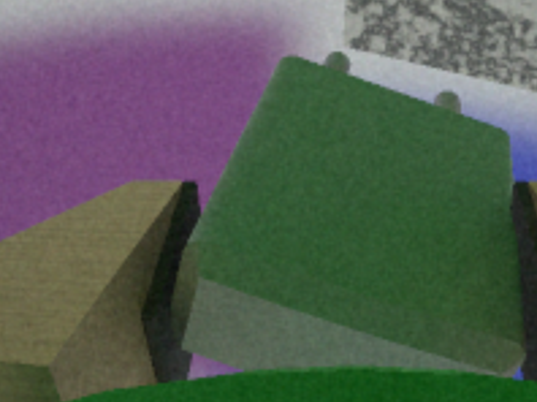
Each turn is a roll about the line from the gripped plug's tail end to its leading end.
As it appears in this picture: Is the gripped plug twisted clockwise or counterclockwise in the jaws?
Clockwise
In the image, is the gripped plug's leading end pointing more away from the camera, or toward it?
Away
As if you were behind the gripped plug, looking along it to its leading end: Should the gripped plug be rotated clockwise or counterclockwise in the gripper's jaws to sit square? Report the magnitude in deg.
18 degrees counterclockwise
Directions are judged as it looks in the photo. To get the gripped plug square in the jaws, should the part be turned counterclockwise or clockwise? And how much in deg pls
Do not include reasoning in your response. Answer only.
18 degrees counterclockwise
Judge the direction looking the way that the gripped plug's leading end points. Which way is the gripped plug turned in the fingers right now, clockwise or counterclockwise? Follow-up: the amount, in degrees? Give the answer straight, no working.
18 degrees clockwise
